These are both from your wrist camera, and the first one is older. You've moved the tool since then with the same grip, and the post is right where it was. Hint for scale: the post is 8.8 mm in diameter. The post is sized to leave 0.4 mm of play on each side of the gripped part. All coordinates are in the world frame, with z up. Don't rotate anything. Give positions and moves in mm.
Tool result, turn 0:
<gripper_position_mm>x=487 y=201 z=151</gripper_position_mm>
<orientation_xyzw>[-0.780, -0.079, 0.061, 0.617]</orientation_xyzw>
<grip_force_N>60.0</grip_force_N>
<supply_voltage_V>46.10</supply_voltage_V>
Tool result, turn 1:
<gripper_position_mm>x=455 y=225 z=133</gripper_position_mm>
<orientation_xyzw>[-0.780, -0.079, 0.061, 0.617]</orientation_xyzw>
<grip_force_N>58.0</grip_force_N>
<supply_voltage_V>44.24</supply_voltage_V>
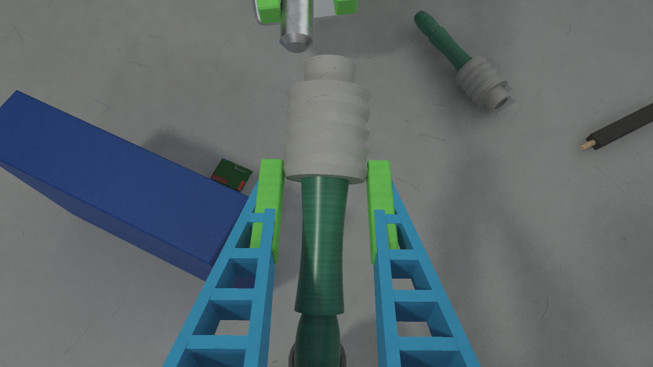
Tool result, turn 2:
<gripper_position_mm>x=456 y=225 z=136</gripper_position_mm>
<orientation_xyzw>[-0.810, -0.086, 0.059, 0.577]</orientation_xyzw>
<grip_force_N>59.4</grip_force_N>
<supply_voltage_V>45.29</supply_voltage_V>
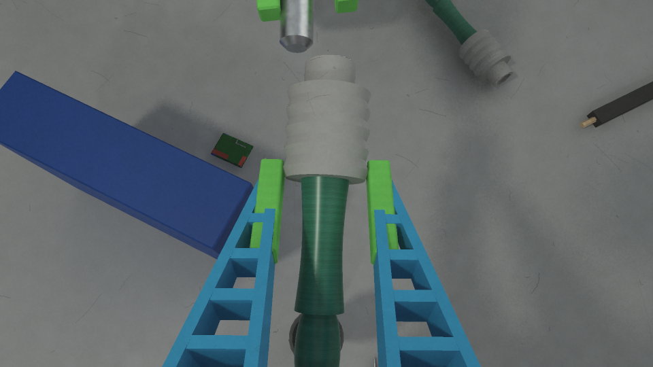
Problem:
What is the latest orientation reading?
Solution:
[-0.810, -0.086, 0.059, 0.577]
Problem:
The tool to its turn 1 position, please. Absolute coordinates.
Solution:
x=455 y=225 z=133
